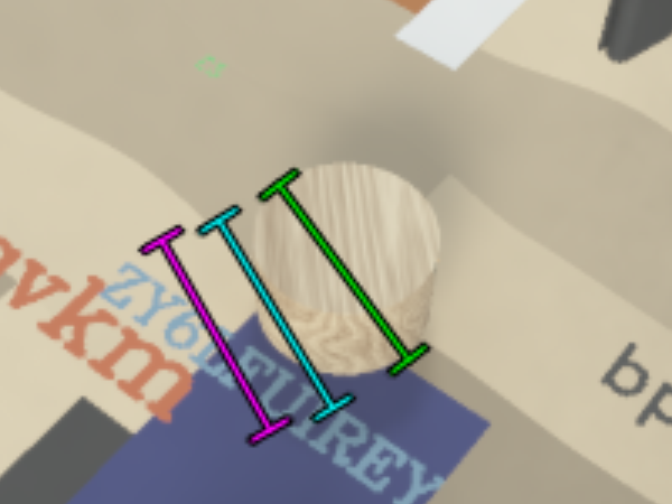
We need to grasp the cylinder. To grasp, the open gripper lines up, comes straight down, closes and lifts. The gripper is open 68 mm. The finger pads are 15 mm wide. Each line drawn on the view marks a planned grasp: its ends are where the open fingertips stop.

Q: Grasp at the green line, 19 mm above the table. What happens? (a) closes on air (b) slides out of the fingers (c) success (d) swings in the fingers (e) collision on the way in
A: c
